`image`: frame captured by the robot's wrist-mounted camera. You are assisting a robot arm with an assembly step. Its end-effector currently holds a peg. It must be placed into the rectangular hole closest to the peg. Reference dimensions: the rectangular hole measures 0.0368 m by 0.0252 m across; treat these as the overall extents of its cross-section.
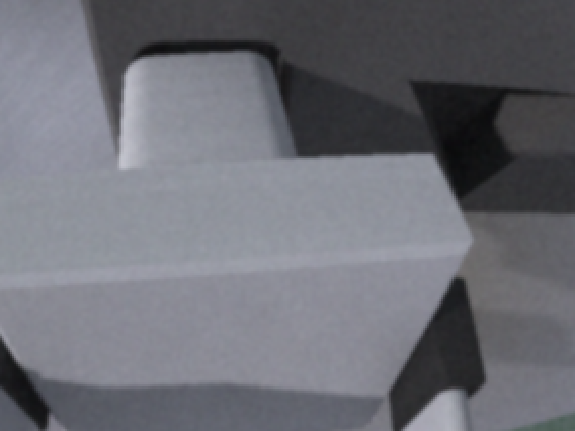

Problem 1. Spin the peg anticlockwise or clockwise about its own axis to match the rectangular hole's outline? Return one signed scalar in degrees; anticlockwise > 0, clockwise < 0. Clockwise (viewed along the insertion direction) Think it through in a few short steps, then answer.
Across its leading end, its midline runs from (132, 142) to (267, 134)
Matched to the rectangular hole, that would run from (132, 144) to (267, 132)
So it's rolled about 2° clockwise
Answer: 2
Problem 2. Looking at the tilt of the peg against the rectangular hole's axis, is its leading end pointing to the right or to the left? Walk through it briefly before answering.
Leading end at (200, 138)
30 mm back along its center line: (213, 271)
If it were straight, that would be at (192, 283)
The difference has a component of 20.4 px to the right
At about 6.67 px/mm, that's 20.4 / 6.67 = 3.1 mm
Its rear end leans asin(3.1 / 30) = 6° that way, so its leading end points to the left
Answer: left
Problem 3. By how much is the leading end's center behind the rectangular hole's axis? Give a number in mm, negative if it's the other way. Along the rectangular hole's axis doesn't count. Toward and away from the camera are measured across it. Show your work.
Leading end at (200, 138), rectangular hole at (213, 123)
Gap along the axis ≈ 3.2 mm
Pushed straight in, it lands at (200, 125)
Its miss has a component of 2.4 px away from the viewer
Scale that way ≈ 3.75 px/mm
Offset = 2.4 / 3.75 = 0.6 mm
Answer: 0.6
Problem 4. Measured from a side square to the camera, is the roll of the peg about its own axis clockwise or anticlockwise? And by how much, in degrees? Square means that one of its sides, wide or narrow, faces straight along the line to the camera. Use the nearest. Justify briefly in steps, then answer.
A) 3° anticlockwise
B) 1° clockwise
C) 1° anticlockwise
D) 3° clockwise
Across its leading end, its midline runs from (132, 142) to (267, 134)
Square to the camera, that would run from (132, 145) to (267, 131)
So it's rolled about 3° clockwise
Answer: D
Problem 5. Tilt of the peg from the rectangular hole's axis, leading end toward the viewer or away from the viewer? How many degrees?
away, 7°
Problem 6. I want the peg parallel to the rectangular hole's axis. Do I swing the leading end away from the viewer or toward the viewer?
toward
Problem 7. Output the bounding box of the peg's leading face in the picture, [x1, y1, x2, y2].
[121, 50, 274, 210]
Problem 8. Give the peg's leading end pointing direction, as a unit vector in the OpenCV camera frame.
[-0.13, -0.78, 0.62]
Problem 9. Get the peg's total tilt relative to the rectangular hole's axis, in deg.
9°
